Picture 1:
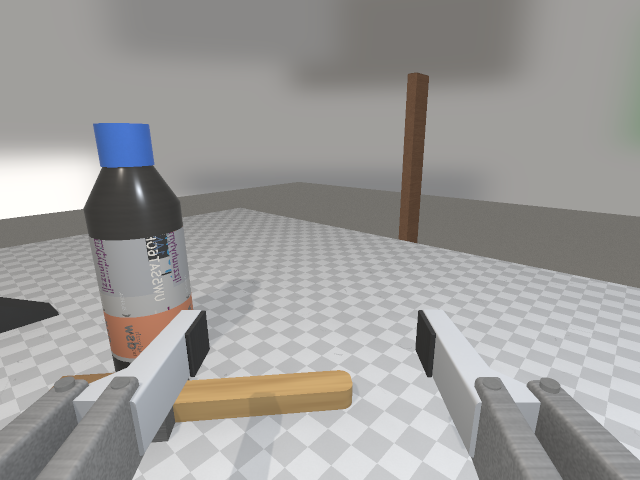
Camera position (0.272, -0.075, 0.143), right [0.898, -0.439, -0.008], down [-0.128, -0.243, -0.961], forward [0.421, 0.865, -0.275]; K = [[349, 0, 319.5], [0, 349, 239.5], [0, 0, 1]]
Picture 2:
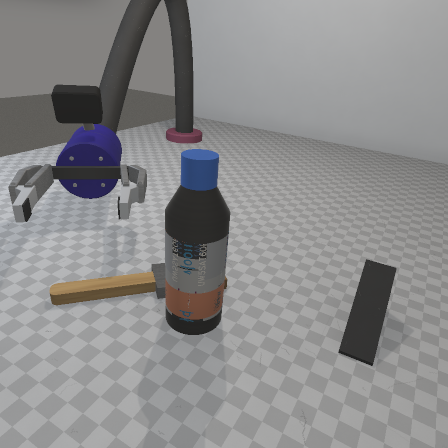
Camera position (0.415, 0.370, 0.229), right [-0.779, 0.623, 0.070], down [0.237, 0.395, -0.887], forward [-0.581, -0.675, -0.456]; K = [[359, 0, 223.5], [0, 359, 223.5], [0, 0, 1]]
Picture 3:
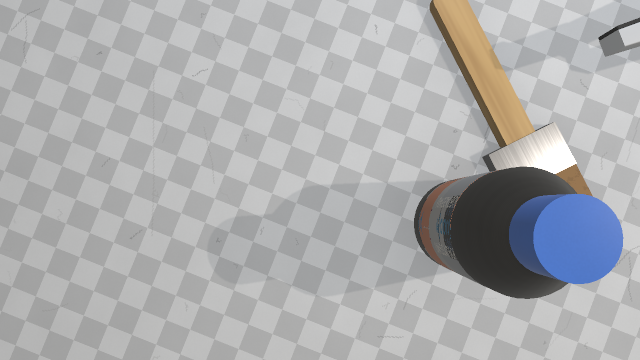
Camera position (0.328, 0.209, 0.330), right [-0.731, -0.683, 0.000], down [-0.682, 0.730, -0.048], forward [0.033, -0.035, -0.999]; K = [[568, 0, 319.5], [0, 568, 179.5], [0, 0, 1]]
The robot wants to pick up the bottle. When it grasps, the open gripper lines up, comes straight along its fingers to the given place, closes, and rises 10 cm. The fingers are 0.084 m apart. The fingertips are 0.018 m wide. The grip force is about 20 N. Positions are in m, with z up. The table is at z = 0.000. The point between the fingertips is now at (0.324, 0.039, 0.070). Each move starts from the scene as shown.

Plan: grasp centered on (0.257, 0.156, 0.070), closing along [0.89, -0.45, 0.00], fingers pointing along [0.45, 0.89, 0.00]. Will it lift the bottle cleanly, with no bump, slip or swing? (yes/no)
yes

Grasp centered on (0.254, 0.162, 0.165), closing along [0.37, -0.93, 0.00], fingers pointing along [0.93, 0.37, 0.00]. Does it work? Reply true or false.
false

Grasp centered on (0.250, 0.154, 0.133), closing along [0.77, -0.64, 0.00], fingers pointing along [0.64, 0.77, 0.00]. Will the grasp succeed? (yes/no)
no

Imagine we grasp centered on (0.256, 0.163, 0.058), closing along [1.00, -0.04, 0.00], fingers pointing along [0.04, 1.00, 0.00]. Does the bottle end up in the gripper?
Yes.

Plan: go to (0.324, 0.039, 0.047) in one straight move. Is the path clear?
Yes

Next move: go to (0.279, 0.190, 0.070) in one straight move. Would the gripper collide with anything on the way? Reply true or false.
true

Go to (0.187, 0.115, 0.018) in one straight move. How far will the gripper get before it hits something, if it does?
About 0.103 m
